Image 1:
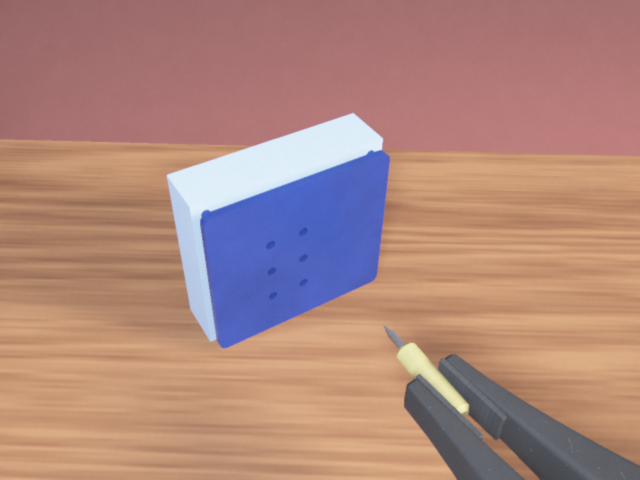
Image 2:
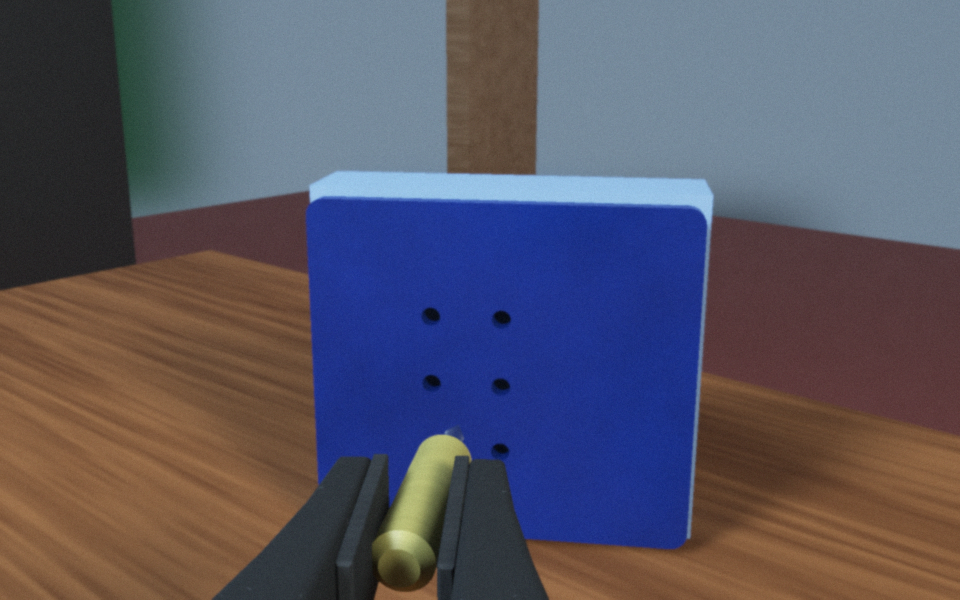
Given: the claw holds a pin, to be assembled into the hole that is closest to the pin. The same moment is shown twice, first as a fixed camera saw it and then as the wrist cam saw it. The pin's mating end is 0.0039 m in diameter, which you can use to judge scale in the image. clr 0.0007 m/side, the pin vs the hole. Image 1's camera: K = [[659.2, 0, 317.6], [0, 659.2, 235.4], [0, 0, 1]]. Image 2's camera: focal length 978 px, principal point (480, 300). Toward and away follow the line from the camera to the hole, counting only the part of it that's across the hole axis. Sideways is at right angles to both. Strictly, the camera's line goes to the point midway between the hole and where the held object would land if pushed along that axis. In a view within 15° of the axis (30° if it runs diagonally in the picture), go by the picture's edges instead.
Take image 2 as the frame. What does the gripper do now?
Shift the pin 0.6 mm toward the camera. Then guide it straight in.
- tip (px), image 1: (384, 326)
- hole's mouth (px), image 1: (303, 232)
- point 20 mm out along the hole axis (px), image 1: (323, 255)
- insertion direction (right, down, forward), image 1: [-0.52, -0.59, 0.62]
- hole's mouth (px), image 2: (501, 319)
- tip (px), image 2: (458, 425)
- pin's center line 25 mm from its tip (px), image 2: (435, 480)
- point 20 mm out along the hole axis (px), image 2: (491, 342)
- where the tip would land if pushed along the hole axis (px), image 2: (501, 322)
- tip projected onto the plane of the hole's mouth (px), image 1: (303, 233)
